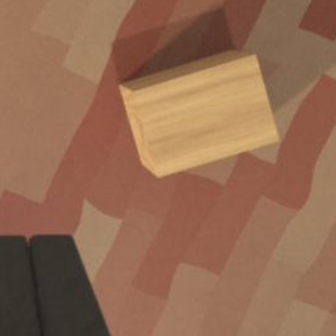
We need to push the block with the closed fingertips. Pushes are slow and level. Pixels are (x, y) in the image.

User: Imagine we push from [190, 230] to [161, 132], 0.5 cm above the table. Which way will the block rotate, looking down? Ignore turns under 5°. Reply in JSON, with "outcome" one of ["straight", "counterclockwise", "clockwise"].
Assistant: {"outcome": "clockwise"}
